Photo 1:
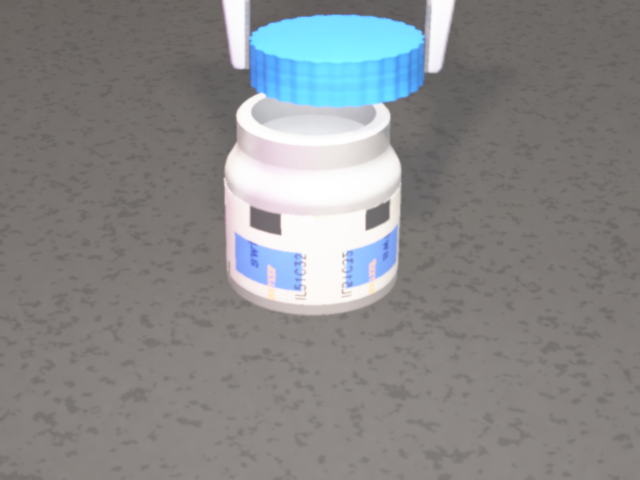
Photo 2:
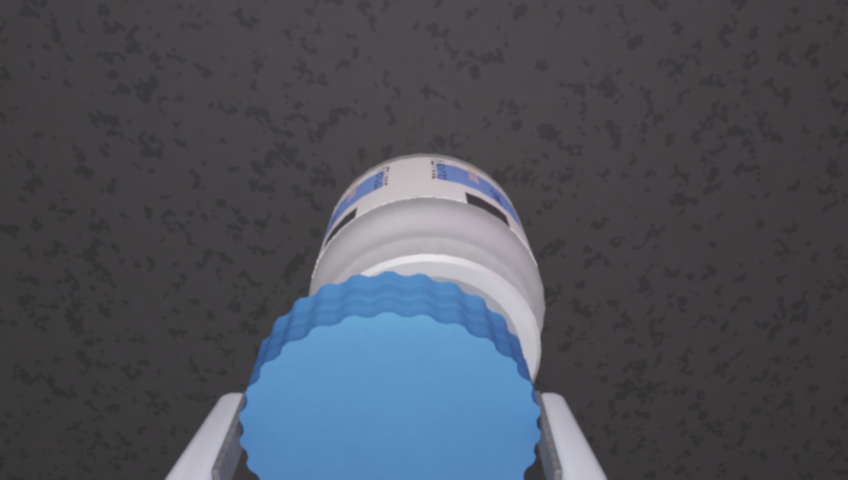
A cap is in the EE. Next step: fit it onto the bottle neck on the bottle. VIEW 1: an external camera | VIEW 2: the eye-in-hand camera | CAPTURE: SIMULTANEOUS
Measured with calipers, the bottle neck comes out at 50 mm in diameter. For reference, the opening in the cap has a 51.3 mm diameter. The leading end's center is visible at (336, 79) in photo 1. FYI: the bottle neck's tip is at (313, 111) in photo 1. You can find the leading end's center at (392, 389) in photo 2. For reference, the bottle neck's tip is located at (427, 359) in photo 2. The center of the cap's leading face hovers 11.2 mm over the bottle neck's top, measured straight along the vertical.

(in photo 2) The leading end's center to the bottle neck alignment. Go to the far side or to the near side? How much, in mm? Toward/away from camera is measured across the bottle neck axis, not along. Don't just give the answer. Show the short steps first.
Photo 2: leading end at (392, 389), bottle neck at (427, 359)
Photo 1: leading end at (336, 79), bottle neck at (313, 111)
Let g be the gap along the axis, d the offset away from photo 2's camera, and s the offset to the right in photo 2
s ≈ -7.5 mm
In photo 2 it looks 5.9 mm out along the axis: 0.56 g + 0.83 d + 0.04 s = 5.9
In photo 1 it looks 10.3 mm out along the axis: 0.93 g + 0.37 d + 0.01 s = 10.3
Solving: g = 11.2 mm, d = -0.1 mm
So: far side, 0.1 mm

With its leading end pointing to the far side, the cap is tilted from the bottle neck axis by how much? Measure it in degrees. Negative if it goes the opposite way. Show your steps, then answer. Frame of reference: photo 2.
If it were straight, the cap would be seen about 37° from end-on
It's seen about 40° from end-on
Its rear end leans 40 - 37 = 3° to the far side, so its leading end points to the near side
So: -3

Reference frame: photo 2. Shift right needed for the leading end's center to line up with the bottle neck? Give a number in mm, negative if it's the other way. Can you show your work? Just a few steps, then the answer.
Leading end at (392, 389), bottle neck at (427, 359)
Gap along the axis ≈ 11.2 mm
Pushed straight on, it lands at (393, 358)
Its miss has a component of 34.1 px left
Scale that way ≈ 4.55 px/mm
Offset = 34.1 / 4.55 = 7.5 mm
So: 7.5

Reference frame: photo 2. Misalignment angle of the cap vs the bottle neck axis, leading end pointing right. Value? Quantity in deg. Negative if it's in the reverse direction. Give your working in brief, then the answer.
Leading end at (392, 389)
10 mm back along its center line: (391, 424)
If it were straight, that would be at (390, 421)
The difference has a component of 1.1 px right
At about 5.26 px/mm, that's 1.1 / 5.26 = 0.2 mm
Its rear end leans asin(0.2 / 10) = 1° that way, so its leading end points left
So: -1

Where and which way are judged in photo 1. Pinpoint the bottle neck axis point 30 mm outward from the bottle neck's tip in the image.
(314, 22)

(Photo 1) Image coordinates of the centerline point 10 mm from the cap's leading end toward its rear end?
(336, 49)

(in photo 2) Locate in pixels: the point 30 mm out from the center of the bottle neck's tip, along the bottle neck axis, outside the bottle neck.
(430, 454)

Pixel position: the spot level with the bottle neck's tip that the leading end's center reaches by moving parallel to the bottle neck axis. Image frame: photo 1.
(336, 112)

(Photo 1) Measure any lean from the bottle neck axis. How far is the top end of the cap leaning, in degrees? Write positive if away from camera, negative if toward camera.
+3°

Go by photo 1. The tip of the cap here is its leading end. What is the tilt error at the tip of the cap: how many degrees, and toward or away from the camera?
3° toward the camera
